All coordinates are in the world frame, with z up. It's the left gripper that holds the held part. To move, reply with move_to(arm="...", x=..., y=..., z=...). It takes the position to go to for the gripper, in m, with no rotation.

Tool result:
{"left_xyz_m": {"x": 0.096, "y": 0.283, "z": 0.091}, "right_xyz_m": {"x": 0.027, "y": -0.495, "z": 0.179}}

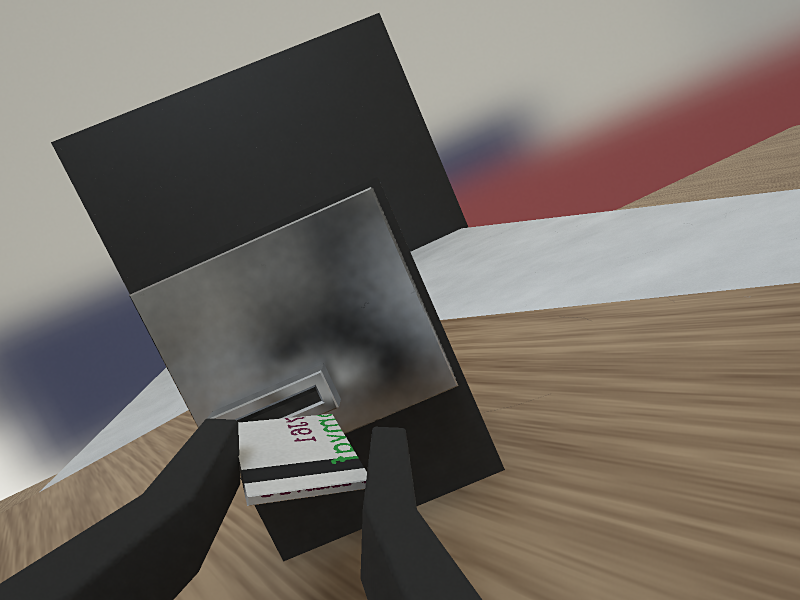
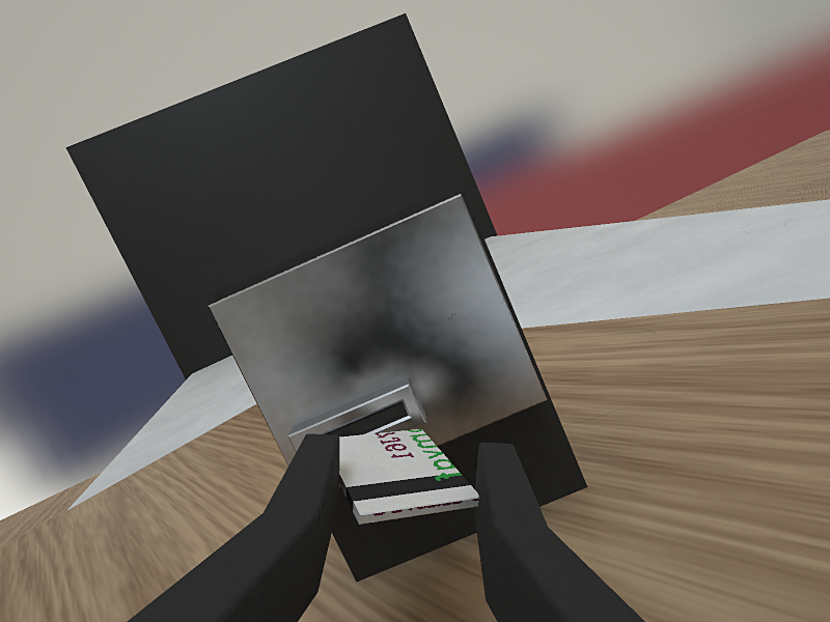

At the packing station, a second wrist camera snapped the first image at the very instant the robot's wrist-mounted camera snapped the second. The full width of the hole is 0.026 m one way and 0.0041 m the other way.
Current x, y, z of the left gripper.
{"x": 0.096, "y": 0.283, "z": 0.091}

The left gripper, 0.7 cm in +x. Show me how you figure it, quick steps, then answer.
Now at {"x": 0.096, "y": 0.283, "z": 0.091}
Move by {"x": 0.007, "y": 0.000, "z": 0.000}
x: 0.096 + 0.007 = 0.103
y: 0.283 + 0.000 = 0.283
z: 0.091 + 0.000 = 0.091
Final answer: move_to(arm="left", x=0.103, y=0.283, z=0.091)
